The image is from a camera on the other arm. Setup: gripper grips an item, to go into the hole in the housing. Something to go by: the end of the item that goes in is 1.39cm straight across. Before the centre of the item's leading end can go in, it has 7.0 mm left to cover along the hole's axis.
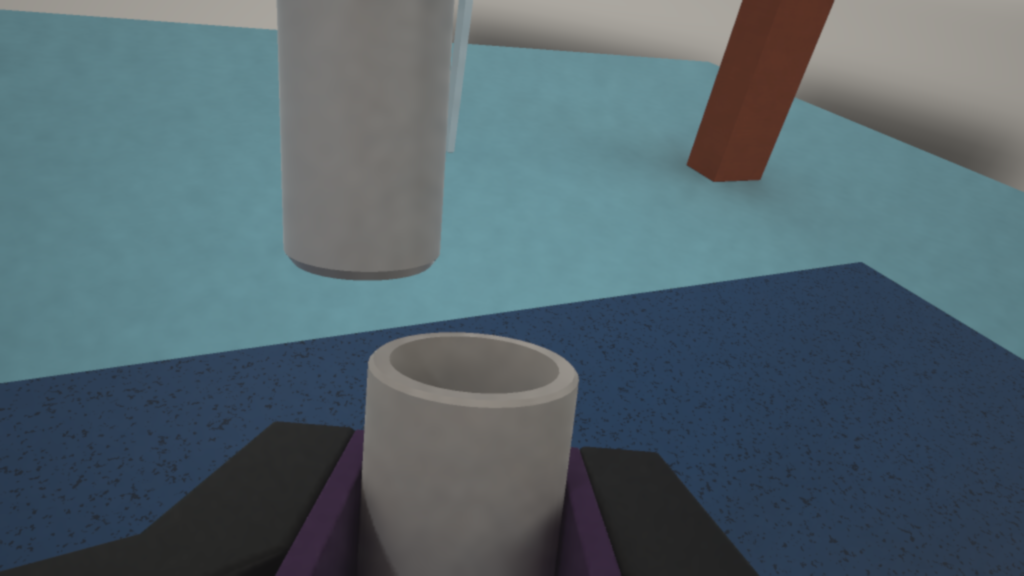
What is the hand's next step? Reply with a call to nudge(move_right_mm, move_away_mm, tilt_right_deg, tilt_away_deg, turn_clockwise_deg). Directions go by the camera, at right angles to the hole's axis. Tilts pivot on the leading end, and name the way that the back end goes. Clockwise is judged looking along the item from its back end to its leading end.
nudge(10.4, -6.7, 1, 7, 0)
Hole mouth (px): (475, 361)
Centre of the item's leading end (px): (363, 258)
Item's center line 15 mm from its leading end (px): (366, 88)
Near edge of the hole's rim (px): (482, 393)
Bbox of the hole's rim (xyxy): [389, 336, 559, 393]
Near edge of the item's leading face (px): (355, 280)
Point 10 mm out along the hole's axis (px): (485, 246)
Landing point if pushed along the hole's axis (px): (360, 332)
